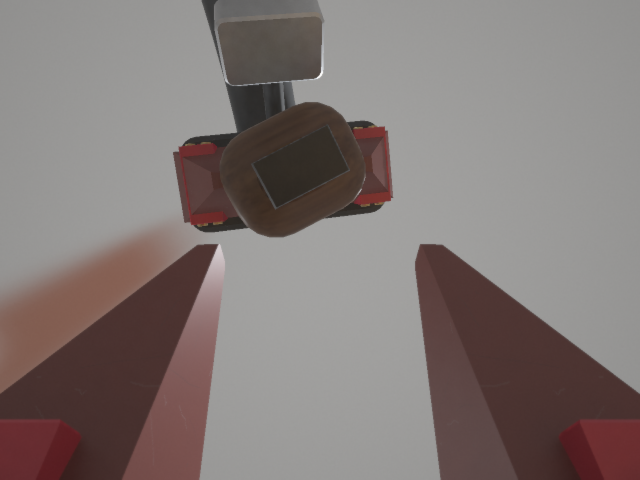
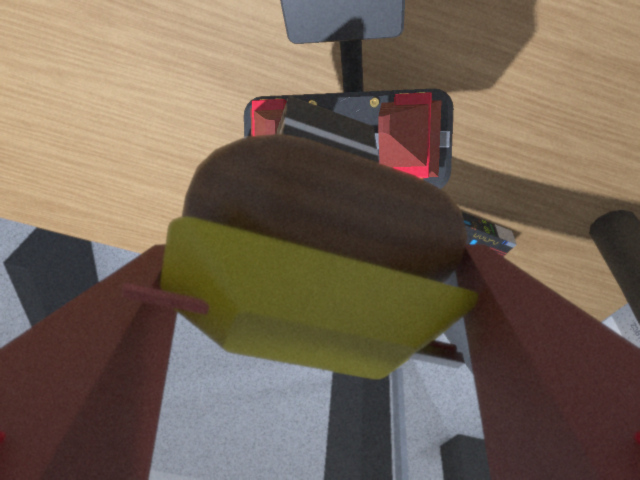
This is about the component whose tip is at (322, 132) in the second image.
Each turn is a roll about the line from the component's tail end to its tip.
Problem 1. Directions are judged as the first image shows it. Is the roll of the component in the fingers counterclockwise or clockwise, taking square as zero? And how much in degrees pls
counterclockwise, 21°
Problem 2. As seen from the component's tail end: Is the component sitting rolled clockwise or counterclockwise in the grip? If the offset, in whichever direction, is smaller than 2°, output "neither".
clockwise
